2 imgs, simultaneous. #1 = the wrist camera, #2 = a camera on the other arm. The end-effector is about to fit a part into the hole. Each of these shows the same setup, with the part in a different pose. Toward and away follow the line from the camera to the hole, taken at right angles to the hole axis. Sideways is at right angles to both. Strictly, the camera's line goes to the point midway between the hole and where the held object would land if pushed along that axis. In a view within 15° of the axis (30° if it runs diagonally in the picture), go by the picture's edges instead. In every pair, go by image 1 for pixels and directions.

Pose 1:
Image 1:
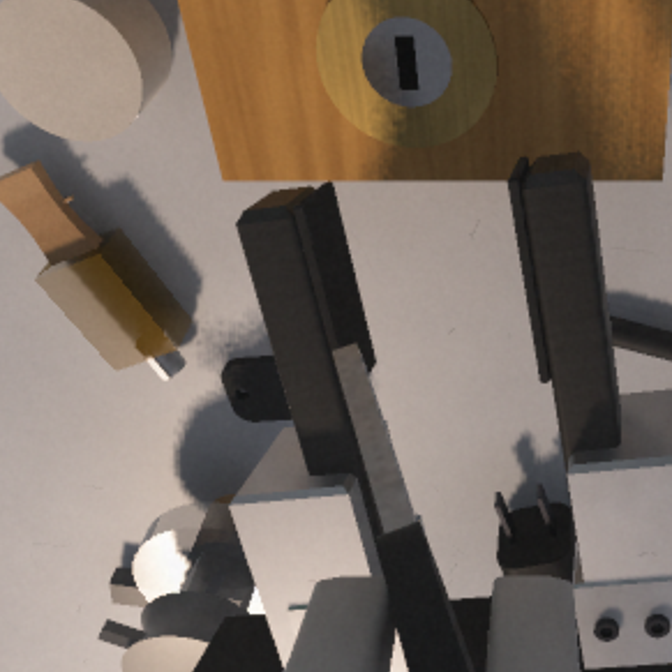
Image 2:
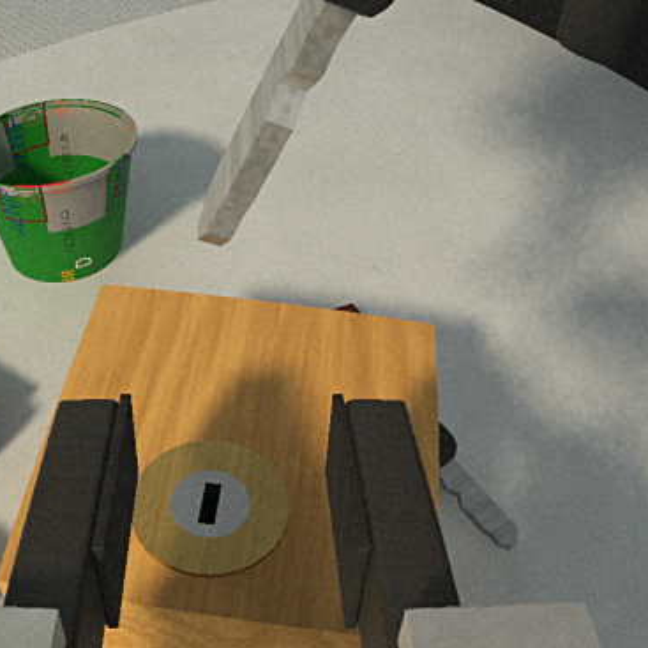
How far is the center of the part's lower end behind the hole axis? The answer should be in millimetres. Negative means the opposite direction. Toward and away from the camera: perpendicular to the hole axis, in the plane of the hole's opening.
7.9
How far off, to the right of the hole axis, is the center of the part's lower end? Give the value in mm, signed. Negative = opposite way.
5.0
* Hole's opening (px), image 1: [406, 63]
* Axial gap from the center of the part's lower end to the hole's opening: 66.8 mm

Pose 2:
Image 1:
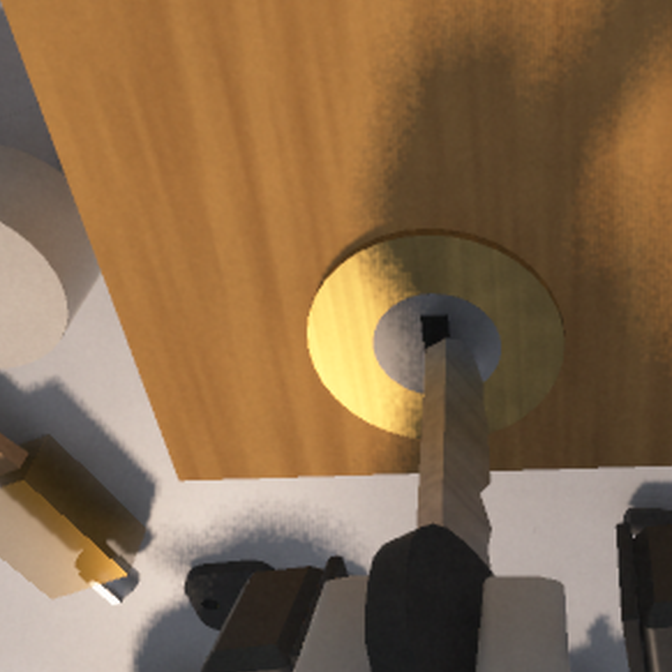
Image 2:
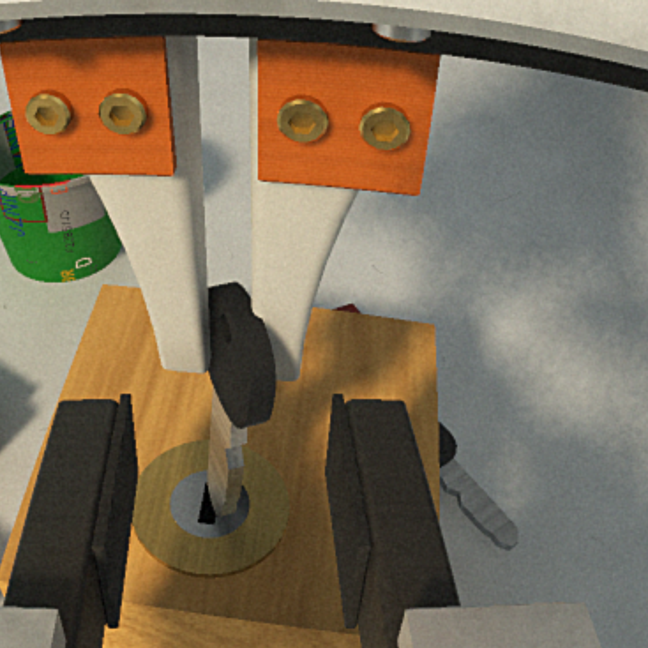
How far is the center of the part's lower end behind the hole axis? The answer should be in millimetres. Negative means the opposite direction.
0.4
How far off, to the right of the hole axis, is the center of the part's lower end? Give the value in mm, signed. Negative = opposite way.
2.3
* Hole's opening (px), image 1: [437, 346]
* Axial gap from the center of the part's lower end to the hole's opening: 0.2 mm

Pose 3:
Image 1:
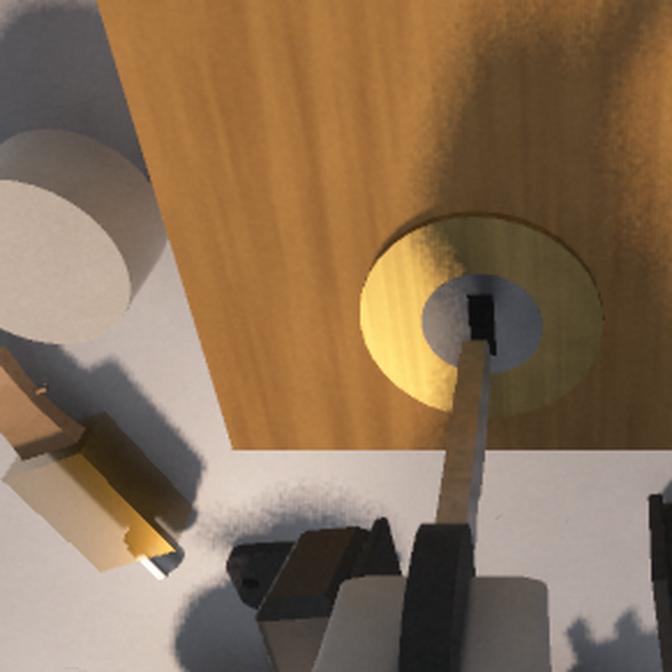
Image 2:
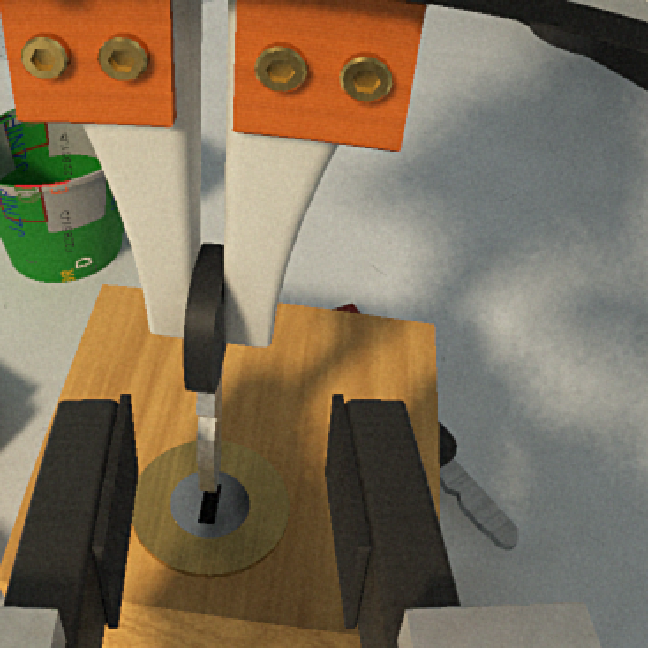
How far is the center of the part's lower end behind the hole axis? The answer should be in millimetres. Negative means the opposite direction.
0.0
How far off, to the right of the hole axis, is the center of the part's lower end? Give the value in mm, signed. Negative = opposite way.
0.0
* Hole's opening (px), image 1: [482, 325]
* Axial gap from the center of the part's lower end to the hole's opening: 5.9 mm

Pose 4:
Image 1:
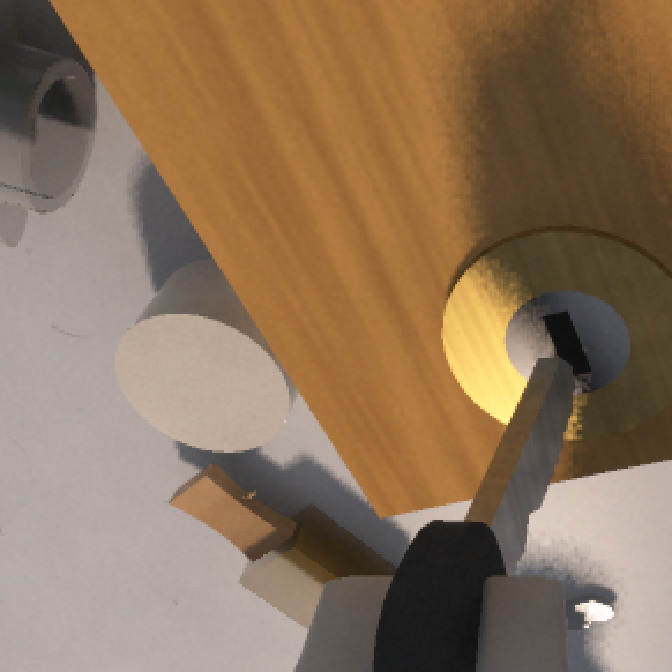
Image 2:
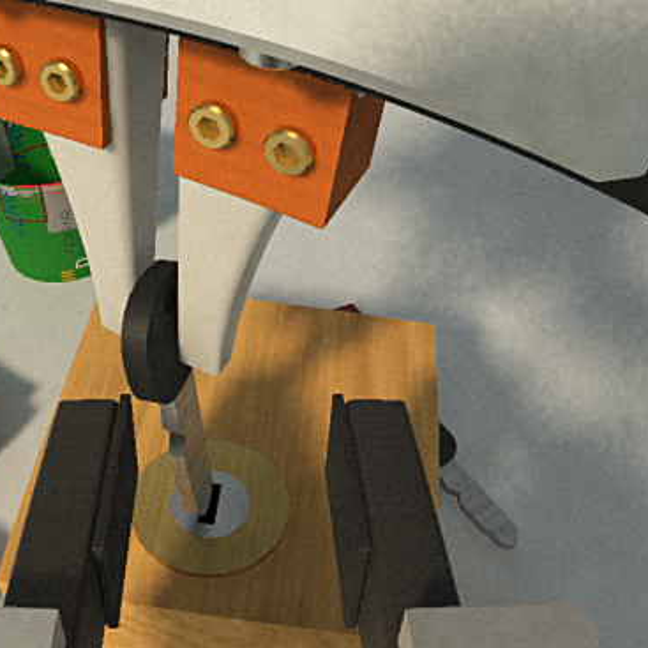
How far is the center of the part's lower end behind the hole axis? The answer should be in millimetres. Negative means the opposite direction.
2.9
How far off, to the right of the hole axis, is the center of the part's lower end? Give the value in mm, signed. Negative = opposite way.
-0.2
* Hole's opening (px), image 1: [567, 344]
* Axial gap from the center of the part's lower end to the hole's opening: 2.0 mm

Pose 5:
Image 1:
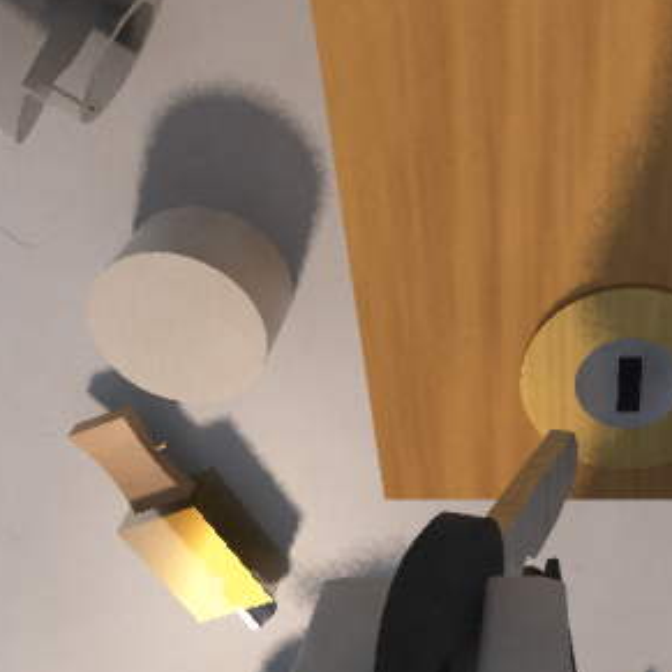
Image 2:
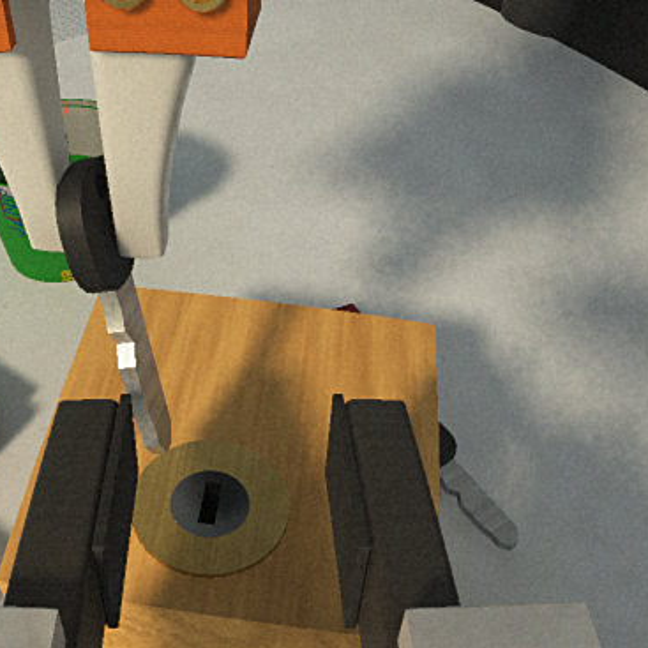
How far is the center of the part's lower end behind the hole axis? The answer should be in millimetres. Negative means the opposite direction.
-0.5
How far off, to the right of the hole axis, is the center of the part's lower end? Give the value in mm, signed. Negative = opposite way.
-8.1
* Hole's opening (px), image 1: [629, 384]
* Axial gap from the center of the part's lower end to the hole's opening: 14.6 mm

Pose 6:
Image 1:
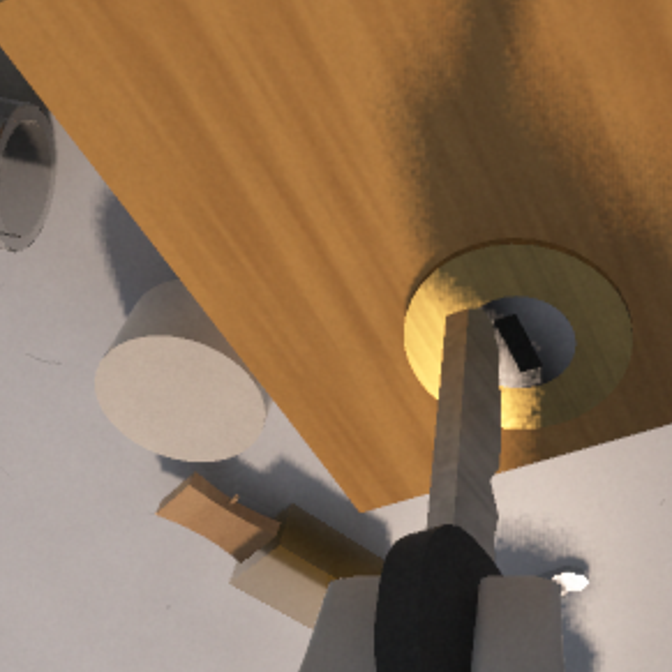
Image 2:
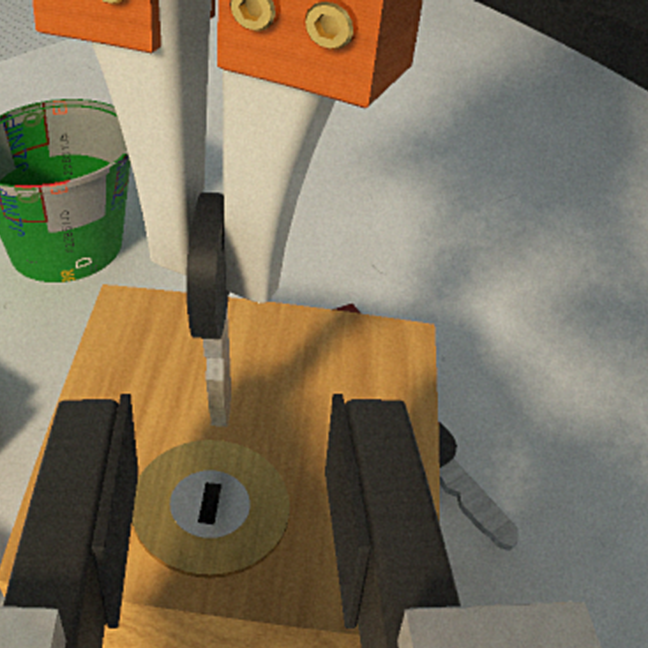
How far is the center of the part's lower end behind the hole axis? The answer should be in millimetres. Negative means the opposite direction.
-10.3
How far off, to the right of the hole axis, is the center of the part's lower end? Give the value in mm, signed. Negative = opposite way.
-5.2
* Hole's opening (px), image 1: [518, 343]
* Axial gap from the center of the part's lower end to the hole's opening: 10.1 mm
